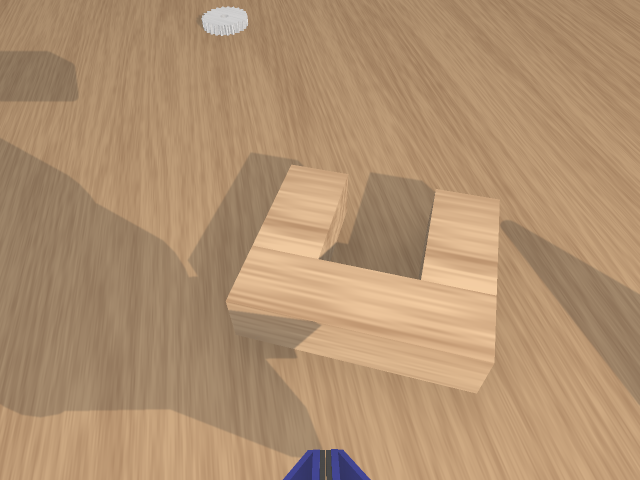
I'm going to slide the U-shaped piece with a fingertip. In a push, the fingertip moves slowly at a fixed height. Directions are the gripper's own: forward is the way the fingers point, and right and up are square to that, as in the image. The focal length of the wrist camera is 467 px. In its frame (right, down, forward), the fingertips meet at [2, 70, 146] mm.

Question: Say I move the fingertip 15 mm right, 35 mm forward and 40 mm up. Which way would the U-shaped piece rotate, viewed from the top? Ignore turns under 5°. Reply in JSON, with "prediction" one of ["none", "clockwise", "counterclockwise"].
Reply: {"prediction": "none"}
